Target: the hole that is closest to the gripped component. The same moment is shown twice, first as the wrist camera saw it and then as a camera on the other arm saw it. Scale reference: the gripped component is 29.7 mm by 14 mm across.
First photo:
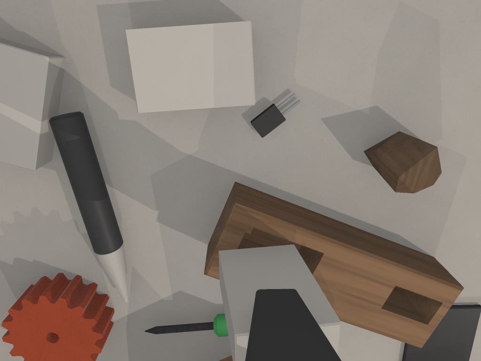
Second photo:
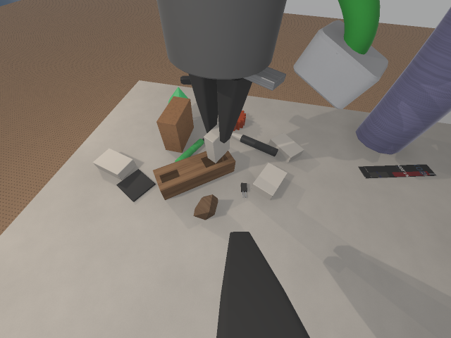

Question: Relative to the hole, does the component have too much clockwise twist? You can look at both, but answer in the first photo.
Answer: No.

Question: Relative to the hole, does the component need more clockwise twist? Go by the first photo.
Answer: Yes.

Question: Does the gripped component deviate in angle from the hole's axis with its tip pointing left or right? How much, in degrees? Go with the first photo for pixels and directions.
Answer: 8° left

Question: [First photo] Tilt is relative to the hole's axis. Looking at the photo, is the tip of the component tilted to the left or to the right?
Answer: To the left.

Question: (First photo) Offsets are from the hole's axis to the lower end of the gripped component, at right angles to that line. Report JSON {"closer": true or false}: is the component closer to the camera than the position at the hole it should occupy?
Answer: {"closer": true}

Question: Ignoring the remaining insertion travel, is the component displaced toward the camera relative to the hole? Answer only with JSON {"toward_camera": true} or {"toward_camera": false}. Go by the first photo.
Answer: {"toward_camera": true}

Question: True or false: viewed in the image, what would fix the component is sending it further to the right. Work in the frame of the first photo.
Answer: True
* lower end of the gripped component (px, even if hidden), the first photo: (256, 262)
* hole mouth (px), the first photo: (277, 257)
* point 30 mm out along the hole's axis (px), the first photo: (288, 307)
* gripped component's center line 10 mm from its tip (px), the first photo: (261, 277)
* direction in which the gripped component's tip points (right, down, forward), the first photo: [-0.15, -0.30, 0.94]
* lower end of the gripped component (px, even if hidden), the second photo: (218, 153)
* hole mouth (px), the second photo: (214, 158)
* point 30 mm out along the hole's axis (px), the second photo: (214, 143)
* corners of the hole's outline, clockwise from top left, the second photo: (200, 158), (222, 150), (228, 159), (206, 167)
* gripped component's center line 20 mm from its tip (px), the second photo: (218, 144)
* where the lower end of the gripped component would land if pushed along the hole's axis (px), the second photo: (218, 155)
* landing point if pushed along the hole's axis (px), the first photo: (255, 257)
